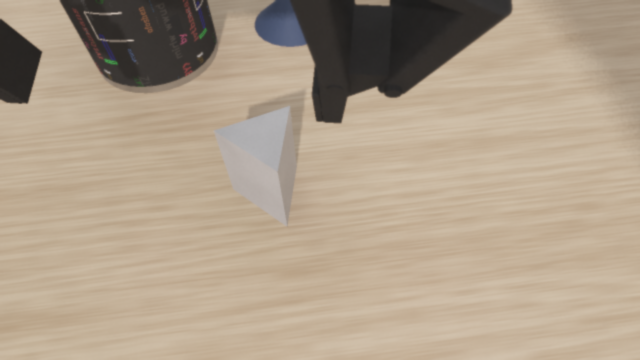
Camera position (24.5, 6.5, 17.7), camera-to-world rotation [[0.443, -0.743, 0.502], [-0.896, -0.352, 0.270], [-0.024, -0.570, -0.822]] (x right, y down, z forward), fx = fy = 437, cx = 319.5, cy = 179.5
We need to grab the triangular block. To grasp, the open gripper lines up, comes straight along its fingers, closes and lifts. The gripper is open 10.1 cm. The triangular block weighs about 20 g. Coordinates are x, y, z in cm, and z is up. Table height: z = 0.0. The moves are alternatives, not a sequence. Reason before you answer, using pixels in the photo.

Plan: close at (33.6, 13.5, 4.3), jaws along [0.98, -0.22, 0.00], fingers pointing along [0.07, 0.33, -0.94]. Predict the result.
Open fingertips: (175, 228) and (348, 71)
Their height above the table: 4.3 cm
Way in: clear.
The fingers overlap it by 0.4 cm from their tips.
They meet a corner or a slope.
That's too steep for friction to hold.
Answer: It slips out of the fingers as they lift.

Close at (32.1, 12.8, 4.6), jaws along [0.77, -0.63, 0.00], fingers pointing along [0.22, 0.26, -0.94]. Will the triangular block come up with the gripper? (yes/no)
Open fingertips: (131, 219) and (386, 124)
Their height above the table: 4.6 cm
Way in: clear.
Between the pads: nothing. They close 0.3 cm short of it.
Answer: no

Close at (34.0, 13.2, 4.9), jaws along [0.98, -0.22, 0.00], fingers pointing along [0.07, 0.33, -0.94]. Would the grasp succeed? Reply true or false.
Open fingertips: (184, 214) and (358, 57)
Their height above the table: 4.9 cm
Way in: clear.
Between the pads: nothing. They close 0.2 cm short of it.
Answer: false
